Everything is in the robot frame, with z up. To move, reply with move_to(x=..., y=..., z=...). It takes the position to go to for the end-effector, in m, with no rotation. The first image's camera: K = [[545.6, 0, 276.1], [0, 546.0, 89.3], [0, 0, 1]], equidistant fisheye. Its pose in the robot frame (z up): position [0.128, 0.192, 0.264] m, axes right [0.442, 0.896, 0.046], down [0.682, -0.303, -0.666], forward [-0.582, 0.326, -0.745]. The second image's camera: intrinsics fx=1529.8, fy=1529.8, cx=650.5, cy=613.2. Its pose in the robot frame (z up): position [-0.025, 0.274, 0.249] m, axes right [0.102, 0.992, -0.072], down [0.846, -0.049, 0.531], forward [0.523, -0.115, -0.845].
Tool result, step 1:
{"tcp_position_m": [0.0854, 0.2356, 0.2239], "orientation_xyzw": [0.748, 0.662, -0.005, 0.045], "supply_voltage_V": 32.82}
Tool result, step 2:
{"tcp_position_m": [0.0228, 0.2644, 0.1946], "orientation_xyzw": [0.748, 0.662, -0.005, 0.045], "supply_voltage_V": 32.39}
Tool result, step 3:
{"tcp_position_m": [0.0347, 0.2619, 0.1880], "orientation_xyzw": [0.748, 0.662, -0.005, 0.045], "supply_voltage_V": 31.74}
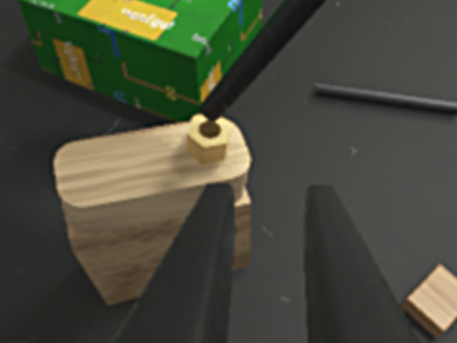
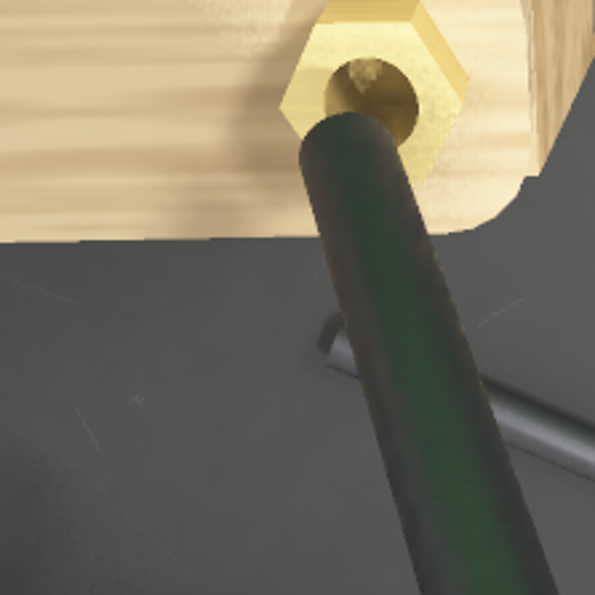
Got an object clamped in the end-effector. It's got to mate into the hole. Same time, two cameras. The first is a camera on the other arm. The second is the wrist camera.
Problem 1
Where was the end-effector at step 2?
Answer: [0.0228, 0.2644, 0.1946]
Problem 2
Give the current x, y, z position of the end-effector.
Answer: [0.0347, 0.2619, 0.1880]
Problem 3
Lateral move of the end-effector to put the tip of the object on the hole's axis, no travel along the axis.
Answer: move_to(x=0.0334, y=0.2629, z=0.1879)
